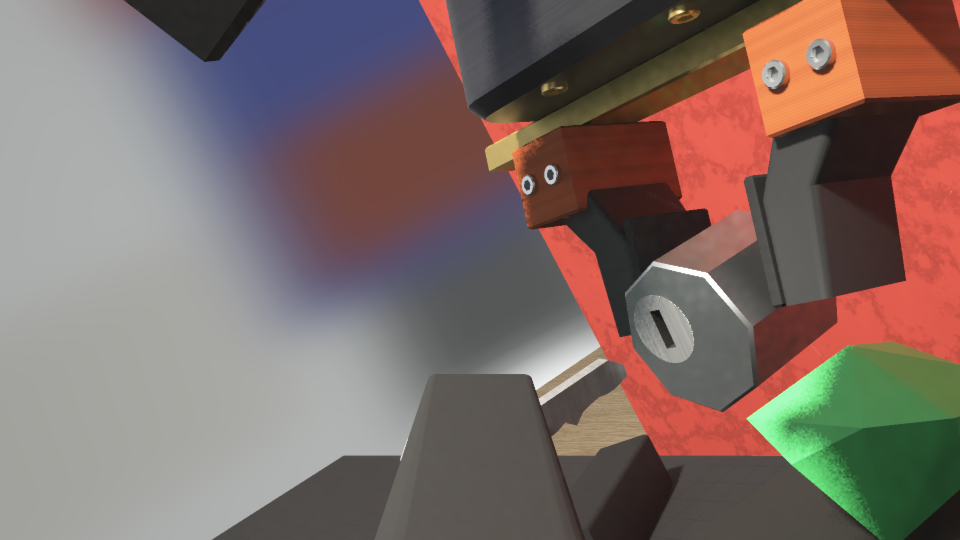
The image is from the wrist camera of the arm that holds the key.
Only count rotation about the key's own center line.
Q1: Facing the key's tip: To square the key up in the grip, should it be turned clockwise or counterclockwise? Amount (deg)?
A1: Counterclockwise, 25°
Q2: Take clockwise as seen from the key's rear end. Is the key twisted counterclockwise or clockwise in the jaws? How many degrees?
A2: Counterclockwise, 25°
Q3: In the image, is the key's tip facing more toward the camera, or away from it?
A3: Away
